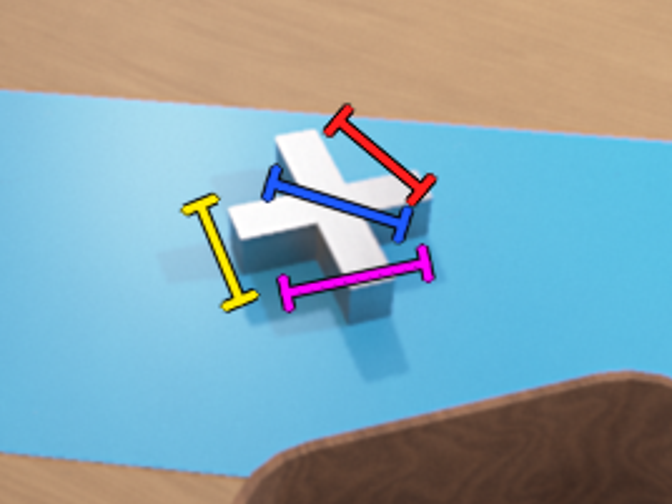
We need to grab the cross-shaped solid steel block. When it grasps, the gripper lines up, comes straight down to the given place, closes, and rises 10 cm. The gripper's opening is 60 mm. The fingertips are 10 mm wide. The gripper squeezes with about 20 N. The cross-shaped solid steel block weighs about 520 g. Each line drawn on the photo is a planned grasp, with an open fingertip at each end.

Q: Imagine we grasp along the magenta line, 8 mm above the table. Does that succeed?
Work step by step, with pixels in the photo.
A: Open fingertips: (286, 293) and (425, 263)
Way in: clear.
The fingers overlap it by 14 mm from their tips.
Width at the pads: 18 mm
Once gripped, the pads press on it head-on.
Weight: about 520 g
Center of mass: (330, 222), 32 mm horizontally from the middle of where it's gripped
The pads can hold that.
Answer: Yes
